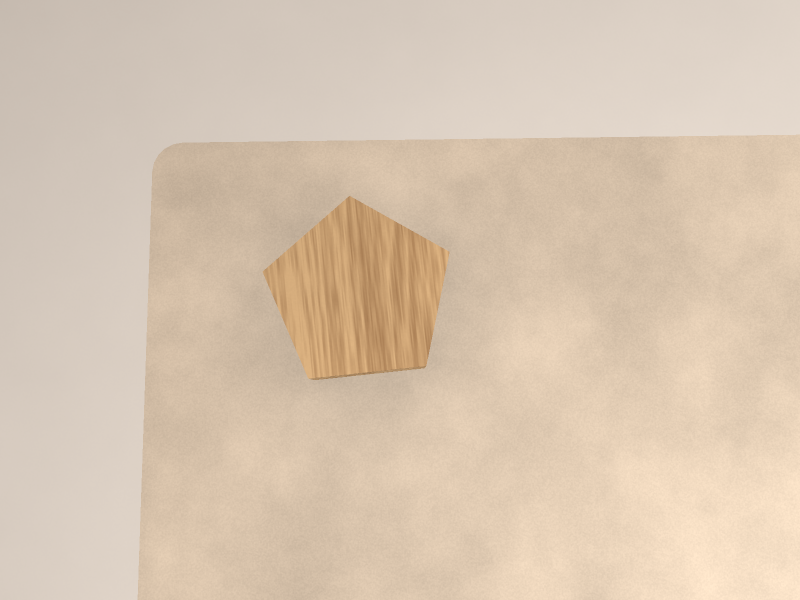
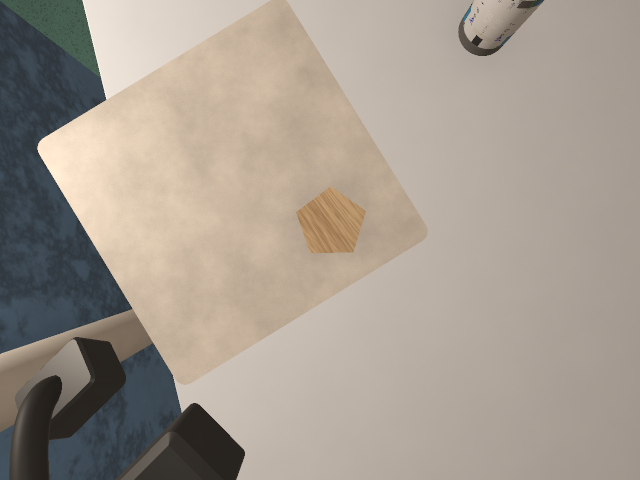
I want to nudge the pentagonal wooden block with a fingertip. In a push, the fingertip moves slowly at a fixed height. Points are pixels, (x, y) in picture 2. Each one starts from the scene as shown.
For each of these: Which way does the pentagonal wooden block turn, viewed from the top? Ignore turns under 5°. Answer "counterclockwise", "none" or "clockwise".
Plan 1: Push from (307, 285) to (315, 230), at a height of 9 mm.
clockwise
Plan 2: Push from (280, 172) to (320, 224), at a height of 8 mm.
counterclockwise
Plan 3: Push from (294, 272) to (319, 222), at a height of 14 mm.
clockwise
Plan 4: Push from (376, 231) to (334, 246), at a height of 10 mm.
clockwise
